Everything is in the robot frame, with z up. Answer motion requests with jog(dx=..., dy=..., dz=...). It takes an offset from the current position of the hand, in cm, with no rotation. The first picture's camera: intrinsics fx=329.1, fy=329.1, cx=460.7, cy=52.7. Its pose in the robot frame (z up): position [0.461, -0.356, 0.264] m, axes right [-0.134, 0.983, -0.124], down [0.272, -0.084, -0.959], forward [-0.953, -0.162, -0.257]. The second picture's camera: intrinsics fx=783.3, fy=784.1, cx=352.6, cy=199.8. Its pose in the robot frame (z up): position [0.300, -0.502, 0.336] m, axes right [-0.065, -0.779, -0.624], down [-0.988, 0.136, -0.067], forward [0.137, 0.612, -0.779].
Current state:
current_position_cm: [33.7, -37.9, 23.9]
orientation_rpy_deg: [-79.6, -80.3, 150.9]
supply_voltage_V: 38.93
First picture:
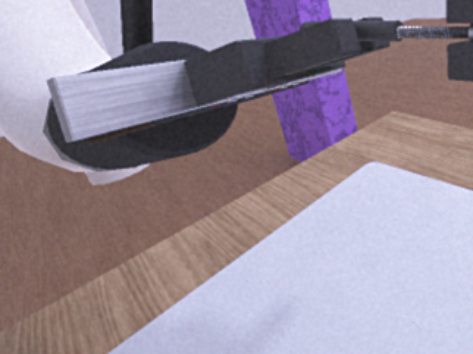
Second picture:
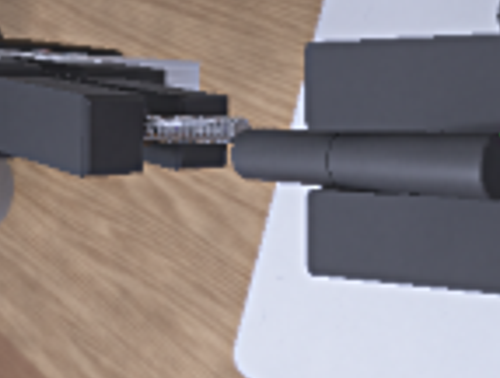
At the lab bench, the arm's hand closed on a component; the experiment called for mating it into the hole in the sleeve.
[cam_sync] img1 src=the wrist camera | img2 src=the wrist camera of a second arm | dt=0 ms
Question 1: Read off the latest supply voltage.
38.93 V
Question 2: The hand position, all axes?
[33.7, -37.9, 23.9]
